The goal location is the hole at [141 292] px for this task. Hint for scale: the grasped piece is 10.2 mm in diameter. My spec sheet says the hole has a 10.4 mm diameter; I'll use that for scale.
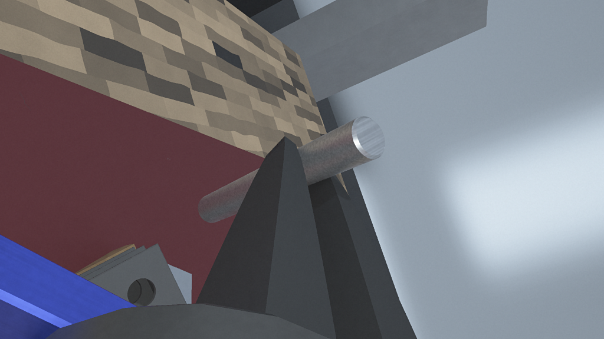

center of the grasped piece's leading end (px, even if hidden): [210, 209]
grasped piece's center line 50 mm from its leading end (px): [288, 173]
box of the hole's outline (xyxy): [127, 278, 155, 307]
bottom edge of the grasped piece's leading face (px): [211, 221]
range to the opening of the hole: 18.2 cm
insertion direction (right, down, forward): [-0.61, 0.19, 0.77]
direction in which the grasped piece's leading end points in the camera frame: [-0.59, 0.27, 0.76]
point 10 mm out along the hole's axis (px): [151, 293]
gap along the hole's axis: 23.6 mm
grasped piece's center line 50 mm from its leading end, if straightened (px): [292, 189]
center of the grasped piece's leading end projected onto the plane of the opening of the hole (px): [183, 215]
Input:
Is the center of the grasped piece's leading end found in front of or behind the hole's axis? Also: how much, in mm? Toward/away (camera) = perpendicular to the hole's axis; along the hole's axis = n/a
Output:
behind, 17.9 mm
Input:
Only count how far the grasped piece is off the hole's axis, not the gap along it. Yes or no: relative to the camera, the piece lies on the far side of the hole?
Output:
Yes
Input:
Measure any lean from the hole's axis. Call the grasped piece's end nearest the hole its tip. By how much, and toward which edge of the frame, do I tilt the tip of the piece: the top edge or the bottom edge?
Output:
5° toward the top edge
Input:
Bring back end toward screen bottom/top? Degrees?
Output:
Toward screen bottom, 5°
